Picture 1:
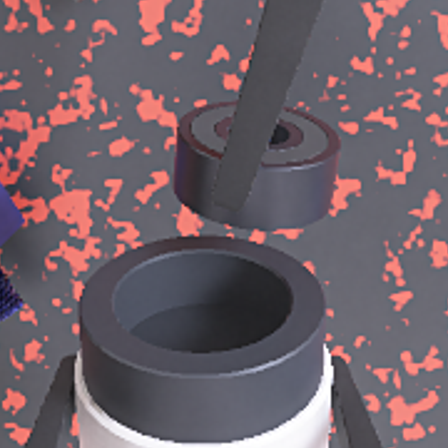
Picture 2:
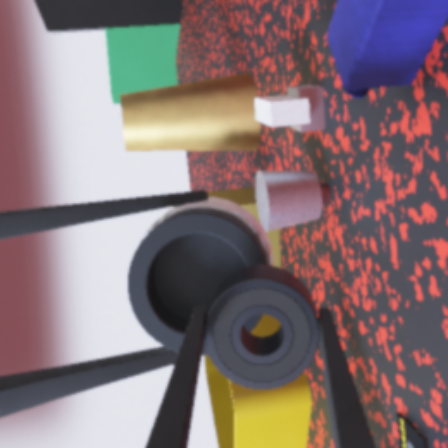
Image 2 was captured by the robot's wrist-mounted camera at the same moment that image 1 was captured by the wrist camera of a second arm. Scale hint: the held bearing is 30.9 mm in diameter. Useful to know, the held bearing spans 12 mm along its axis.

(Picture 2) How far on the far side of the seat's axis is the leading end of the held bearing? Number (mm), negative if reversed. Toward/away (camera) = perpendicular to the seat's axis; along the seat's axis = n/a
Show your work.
Picture 2: leading end at [262, 317], seat at [198, 284]
Picture 1: leading end at [252, 189], seat at [202, 296]
Let g be the gap along the axis, d the offset away from picture 2's camera, and s the offset to the right in picture 2
s ≈ 20.6 mm
In picture 2 it looks 1.2 mm out along the axis: 0.27 g + 0.94 d - 0.2 s = 1.2
In picture 1 it looks 19.9 mm out along the axis: 0.83 g - 0.21 d + 0.51 s = 19.9
Solving: g = 11.9 mm, d = 2.2 mm
Answer: 2.2

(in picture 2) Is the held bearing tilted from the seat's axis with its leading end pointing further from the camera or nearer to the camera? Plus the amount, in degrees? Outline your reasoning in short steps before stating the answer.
Leading end at [262, 317]
10 mm back along its center line: [262, 331]
If it were straight, that would be at [262, 328]
The difference has a component of 3.3 px further from the camera
At about 3.68 px/mm, that's 3.3 / 3.68 = 0.9 mm
Its rear end leans asin(0.9 / 10) = 5° that way, so its leading end points nearer to the camera
Answer: 5° nearer
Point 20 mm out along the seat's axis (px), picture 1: [201, 195]
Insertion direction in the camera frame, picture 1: [0.01, 0.94, 0.35]
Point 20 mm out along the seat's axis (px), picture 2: [190, 302]
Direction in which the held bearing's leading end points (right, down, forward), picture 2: [0.01, -0.10, 1.00]
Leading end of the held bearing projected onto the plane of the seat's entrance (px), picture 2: [262, 305]
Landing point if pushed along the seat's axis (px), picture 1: [251, 243]
